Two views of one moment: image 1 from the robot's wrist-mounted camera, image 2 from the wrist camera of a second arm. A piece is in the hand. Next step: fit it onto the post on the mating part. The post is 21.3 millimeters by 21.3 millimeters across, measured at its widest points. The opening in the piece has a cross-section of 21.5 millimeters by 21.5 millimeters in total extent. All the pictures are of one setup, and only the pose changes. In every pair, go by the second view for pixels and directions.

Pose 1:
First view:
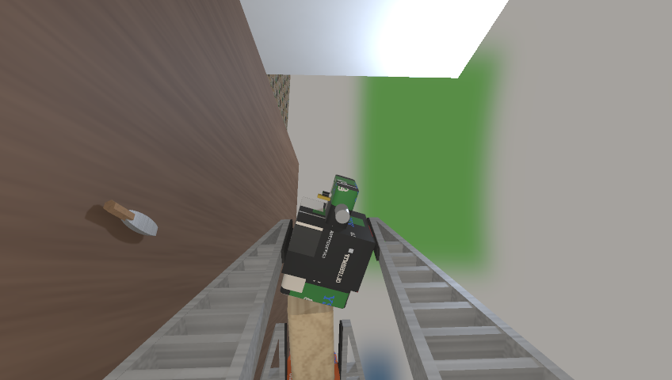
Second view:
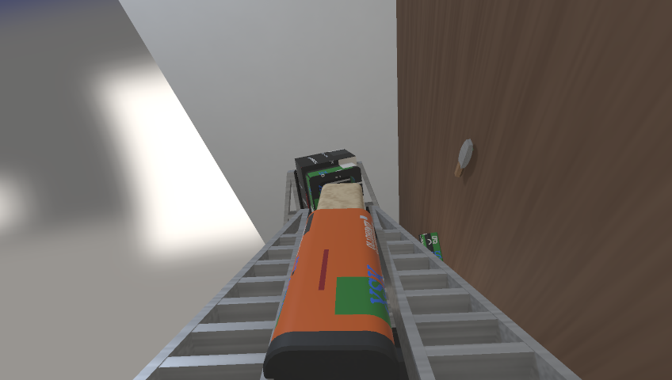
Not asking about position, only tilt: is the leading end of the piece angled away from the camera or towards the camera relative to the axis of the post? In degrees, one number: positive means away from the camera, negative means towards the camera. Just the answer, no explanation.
-1
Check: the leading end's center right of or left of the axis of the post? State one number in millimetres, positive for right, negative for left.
-2
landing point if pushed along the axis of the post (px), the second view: [338, 202]

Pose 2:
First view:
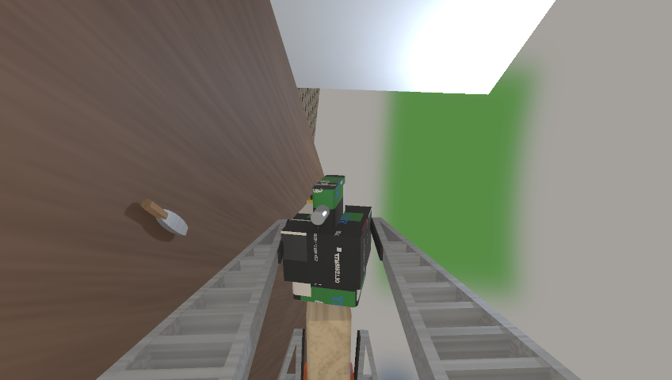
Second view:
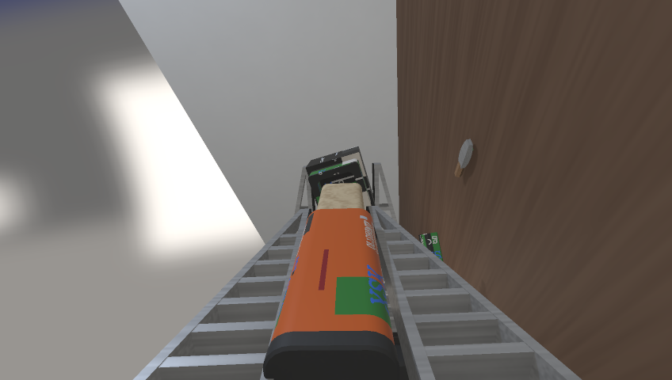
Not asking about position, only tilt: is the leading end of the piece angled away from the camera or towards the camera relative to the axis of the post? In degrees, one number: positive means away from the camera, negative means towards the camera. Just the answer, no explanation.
-2
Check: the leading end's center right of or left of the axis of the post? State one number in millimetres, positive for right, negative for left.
-2
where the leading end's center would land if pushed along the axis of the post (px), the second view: [339, 200]

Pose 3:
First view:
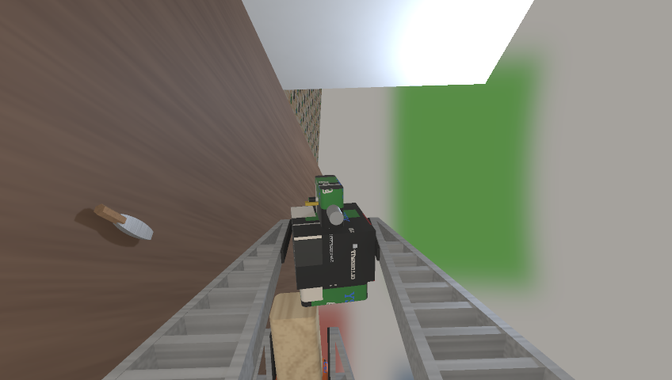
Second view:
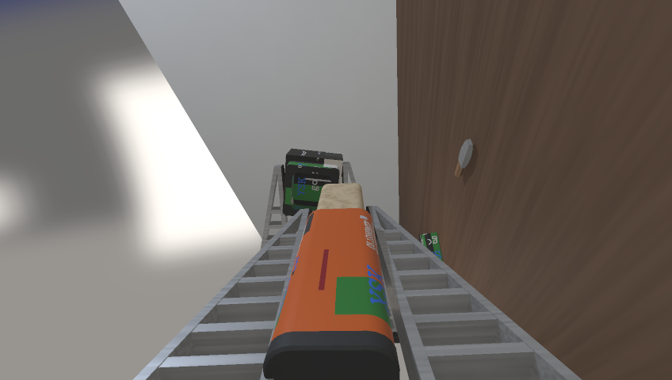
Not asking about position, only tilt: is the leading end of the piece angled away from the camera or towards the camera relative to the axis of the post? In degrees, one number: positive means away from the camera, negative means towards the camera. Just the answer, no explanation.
-3
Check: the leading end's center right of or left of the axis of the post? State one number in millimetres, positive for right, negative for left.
-18
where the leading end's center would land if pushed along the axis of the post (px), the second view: [309, 197]
